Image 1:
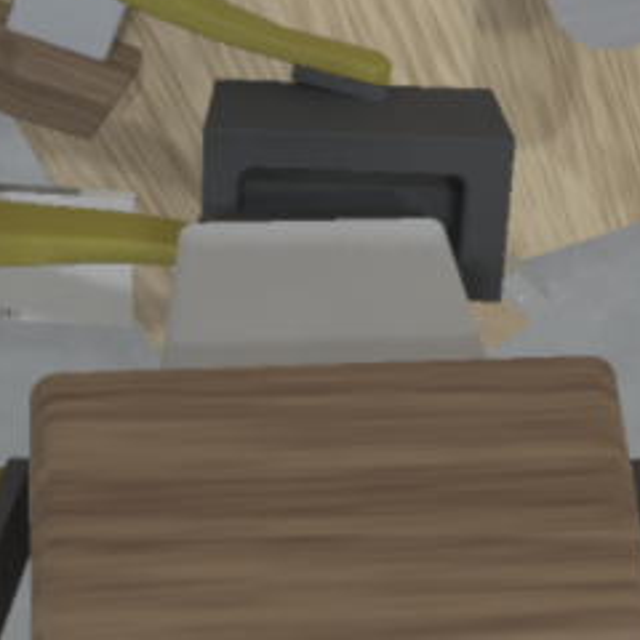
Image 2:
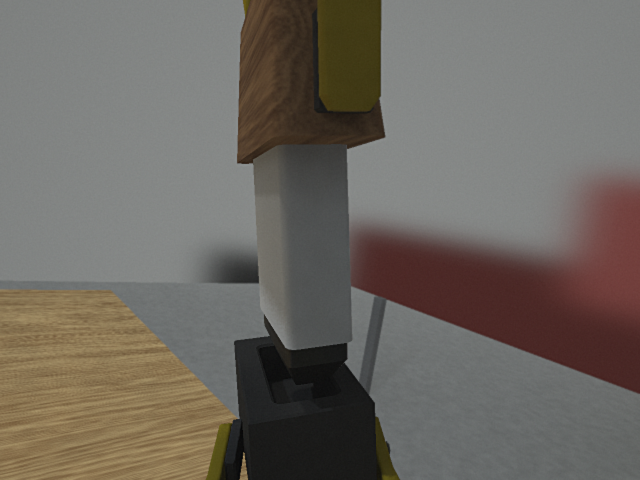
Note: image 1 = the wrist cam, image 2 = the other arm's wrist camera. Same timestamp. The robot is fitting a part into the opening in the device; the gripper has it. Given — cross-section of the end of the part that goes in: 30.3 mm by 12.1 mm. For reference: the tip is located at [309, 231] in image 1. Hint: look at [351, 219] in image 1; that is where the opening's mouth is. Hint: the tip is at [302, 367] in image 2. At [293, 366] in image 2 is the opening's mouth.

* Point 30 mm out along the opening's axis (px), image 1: [361, 328]
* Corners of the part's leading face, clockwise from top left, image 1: [246, 209], [371, 206], [370, 252], [246, 255]
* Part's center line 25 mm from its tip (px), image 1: [317, 324]
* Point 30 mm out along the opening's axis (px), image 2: [287, 244]
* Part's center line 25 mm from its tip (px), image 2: [297, 259]
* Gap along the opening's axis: 2.2 mm
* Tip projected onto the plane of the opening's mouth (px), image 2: [302, 376]
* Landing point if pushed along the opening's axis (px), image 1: [309, 224]
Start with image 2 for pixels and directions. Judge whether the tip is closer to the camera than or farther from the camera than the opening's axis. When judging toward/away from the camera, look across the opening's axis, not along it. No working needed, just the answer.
Closer
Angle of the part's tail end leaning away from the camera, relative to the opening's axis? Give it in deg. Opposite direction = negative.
+2
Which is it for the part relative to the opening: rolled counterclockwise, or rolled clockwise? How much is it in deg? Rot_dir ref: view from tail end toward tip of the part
2° counterclockwise
